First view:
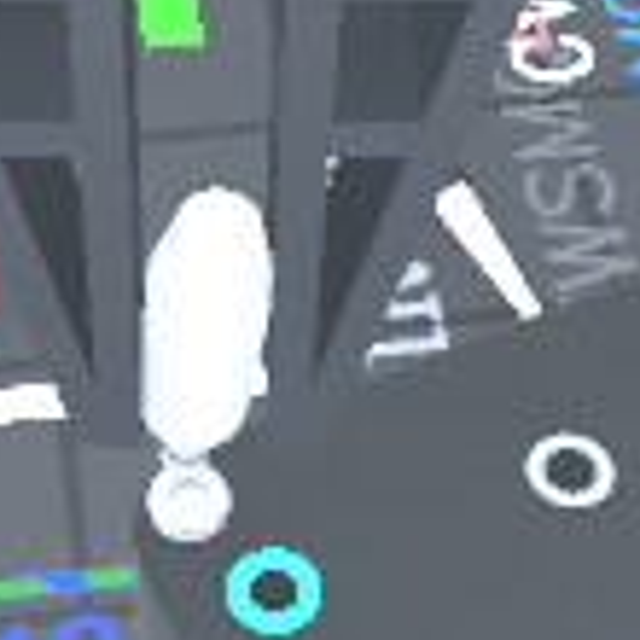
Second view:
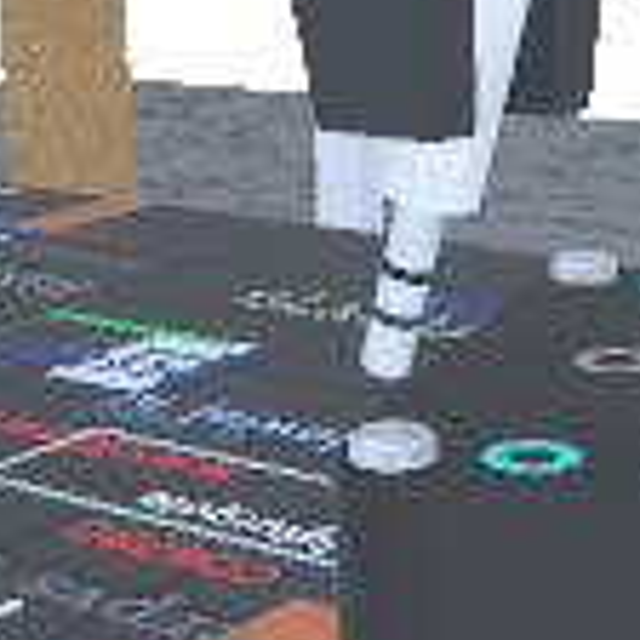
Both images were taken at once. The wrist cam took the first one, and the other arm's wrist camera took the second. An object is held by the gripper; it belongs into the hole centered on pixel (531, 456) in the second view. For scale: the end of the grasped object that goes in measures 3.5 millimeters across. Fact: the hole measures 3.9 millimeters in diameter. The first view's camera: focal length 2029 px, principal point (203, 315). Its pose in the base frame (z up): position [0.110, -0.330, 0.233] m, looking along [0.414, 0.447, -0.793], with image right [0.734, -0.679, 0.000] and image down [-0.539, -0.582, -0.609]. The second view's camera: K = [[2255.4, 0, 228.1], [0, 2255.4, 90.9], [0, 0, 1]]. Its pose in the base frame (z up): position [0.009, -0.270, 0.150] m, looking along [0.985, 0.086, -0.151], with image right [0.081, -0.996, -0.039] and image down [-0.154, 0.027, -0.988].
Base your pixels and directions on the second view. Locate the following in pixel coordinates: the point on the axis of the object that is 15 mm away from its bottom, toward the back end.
(428, 179)
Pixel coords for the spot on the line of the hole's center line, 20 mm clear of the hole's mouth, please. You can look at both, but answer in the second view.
(526, 182)
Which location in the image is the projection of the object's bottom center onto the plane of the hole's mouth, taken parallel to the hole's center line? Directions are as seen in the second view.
(386, 456)
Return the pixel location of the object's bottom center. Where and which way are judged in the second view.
(383, 371)
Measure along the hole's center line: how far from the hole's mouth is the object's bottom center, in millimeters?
6 mm
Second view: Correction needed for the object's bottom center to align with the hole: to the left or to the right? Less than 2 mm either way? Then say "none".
Right
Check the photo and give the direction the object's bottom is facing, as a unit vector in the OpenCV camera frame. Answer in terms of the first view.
[-0.05, 0.37, 0.93]
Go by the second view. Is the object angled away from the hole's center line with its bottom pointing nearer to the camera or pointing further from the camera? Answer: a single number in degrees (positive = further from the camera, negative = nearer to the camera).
9
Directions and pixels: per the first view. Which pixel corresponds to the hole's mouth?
(274, 591)
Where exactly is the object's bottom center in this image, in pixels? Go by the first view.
(184, 457)
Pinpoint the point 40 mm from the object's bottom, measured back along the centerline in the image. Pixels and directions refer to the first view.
(215, 246)
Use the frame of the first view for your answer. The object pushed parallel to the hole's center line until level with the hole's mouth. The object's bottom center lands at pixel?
(184, 502)
